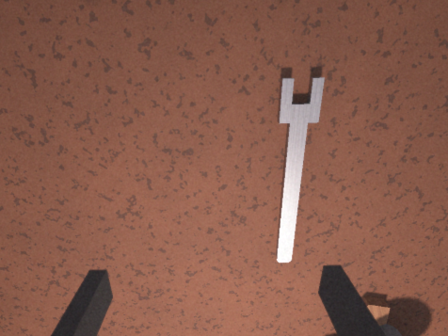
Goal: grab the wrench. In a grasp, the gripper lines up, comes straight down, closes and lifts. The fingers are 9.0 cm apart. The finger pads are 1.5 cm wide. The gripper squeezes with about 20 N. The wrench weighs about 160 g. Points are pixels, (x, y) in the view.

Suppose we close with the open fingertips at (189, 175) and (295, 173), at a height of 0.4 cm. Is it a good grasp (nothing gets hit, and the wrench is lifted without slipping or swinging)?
No
